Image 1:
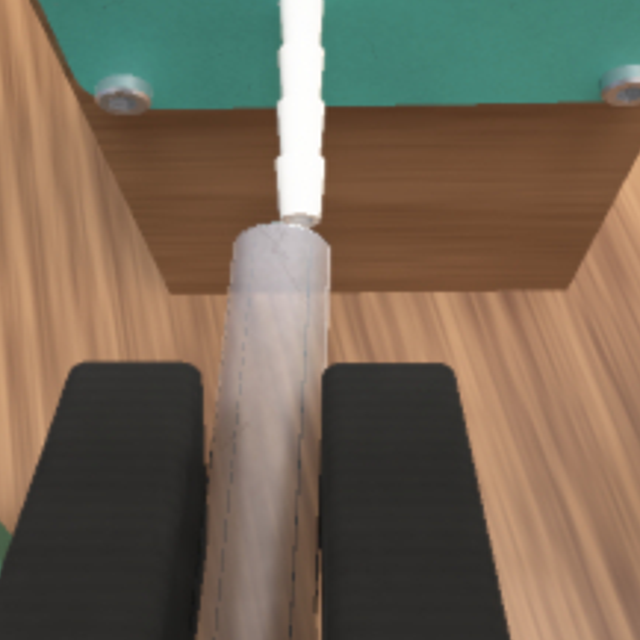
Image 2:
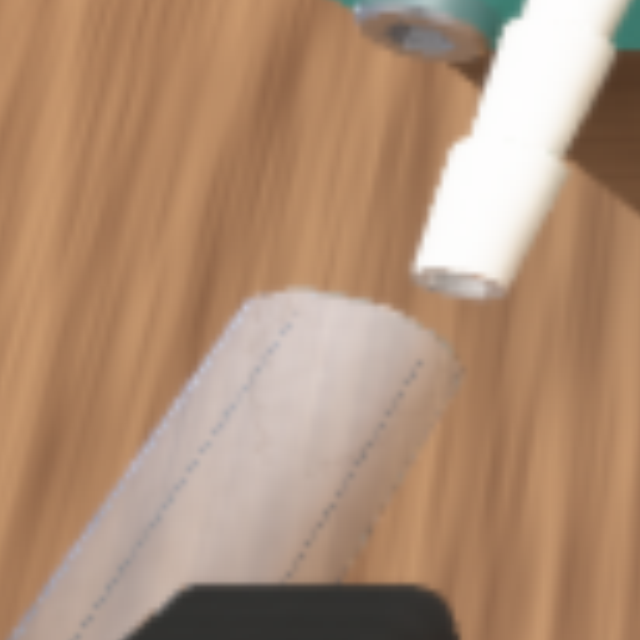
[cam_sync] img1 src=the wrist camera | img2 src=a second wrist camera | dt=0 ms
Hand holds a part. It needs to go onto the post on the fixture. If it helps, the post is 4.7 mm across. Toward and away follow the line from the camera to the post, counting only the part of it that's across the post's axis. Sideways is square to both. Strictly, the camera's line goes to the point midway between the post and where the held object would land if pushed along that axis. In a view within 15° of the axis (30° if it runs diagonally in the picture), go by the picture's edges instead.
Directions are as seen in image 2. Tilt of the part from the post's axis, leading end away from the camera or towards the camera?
away
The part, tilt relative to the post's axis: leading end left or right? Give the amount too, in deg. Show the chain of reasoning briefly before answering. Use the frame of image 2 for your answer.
Leading end at (356, 341)
10 mm back along its center line: (204, 575)
If it were straight, that would be at (245, 593)
The difference has a component of 44.9 px left
At about 31.05 px/mm, that's 44.9 / 31.05 = 1.4 mm
Its rear end leans asin(1.4 / 10) = 8° that way, so its leading end points right
=> 8 deg right
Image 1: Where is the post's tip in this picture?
(300, 220)
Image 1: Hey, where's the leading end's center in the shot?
(282, 247)
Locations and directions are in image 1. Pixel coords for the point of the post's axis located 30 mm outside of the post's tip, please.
(297, 610)
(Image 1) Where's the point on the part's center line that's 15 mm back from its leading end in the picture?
(269, 422)
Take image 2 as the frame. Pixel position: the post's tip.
(459, 284)
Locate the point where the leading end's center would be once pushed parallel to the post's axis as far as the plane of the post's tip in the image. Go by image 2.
(392, 261)
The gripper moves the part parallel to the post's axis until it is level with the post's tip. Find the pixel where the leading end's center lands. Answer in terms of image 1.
(283, 209)
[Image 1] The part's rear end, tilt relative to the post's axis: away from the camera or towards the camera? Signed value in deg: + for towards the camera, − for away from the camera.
10
